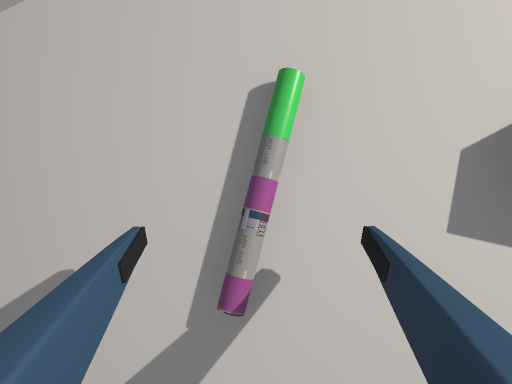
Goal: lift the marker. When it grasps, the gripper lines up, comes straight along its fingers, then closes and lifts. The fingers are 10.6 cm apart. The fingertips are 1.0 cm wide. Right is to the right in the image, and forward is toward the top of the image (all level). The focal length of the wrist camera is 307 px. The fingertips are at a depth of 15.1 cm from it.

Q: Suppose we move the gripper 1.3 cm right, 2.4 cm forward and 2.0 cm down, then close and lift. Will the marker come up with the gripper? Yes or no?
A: Yes

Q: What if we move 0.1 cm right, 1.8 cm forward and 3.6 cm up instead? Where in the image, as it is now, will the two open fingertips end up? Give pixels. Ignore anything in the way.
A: [117, 190] and [396, 190]

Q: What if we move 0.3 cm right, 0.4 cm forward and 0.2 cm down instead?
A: [154, 226] and [367, 225]

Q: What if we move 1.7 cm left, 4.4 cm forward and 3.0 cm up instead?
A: [80, 128] and [341, 128]

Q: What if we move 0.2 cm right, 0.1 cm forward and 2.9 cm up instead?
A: [126, 235] and [393, 234]

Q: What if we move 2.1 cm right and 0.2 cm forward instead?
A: [190, 231] and [404, 230]

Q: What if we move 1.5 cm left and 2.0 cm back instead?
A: [114, 276] and [332, 275]
